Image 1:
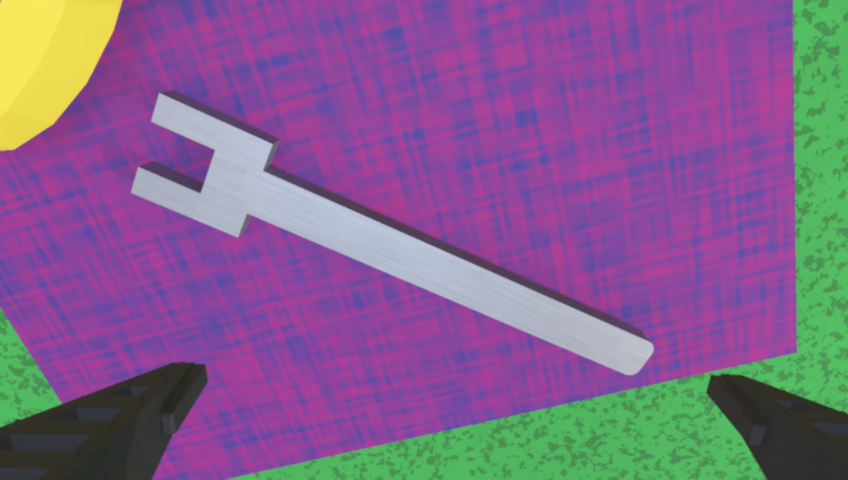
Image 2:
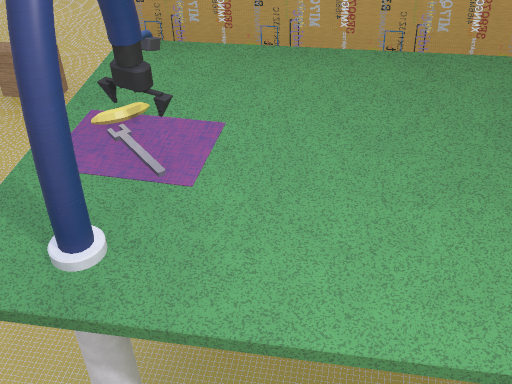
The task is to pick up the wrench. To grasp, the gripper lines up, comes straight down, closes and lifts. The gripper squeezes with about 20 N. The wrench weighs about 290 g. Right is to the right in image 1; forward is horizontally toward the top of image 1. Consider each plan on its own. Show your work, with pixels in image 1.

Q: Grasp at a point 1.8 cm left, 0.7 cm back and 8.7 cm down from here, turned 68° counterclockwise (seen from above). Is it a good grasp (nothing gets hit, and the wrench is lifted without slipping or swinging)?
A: Open fingertips: (343, 357) and (452, 119)
Their height above the table: 0.6 cm
Way in: clear.
The fingers overlap it by 0.3 cm from their tips.
Width at the pads: 1.6 cm
Once gripped, the pads press on it head-on.
Weight: about 290 g
Center of mass: (394, 247), 0.1 cm horizontally from the middle of where it's gripped
The pads can hold that.
Answer: Yes.

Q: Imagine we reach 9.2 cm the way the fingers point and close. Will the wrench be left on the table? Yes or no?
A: Open fingertips: (303, 223) and (578, 230)
Their height above the table: 0.1 cm
Way in: a finger hits the wrench at (297, 225).
Answer: Yes

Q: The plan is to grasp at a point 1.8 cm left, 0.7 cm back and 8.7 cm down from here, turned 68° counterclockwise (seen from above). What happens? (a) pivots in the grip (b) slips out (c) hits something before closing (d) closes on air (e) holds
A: Open fingertips: (342, 358) and (451, 121)
Their height above the table: 0.6 cm
Way in: clear.
The fingers overlap it by 0.4 cm from their tips.
Width at the pads: 1.6 cm
Once gripped, the pads press on it head-on.
Weight: about 290 g
Center of mass: (394, 247), 0.1 cm horizontally from the middle of where it's gripped
The pads can hold that.
Answer: e

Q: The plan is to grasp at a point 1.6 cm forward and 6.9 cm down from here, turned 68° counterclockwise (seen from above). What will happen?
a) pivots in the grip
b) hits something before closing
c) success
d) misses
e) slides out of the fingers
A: Open fingertips: (386, 332) and (520, 46)
Their height above the table: 2.4 cm
Way in: clear.
Between the pads: nothing. They close 1.4 cm short of it.
Answer: d

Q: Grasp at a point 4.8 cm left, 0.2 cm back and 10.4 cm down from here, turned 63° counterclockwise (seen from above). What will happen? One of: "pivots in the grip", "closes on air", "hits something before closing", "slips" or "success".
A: Open fingertips: (267, 320) and (376, 103)
Their height above the table: -1.1 cm
Way in: a finger hits the table at (370, 103).
Answer: hits something before closing
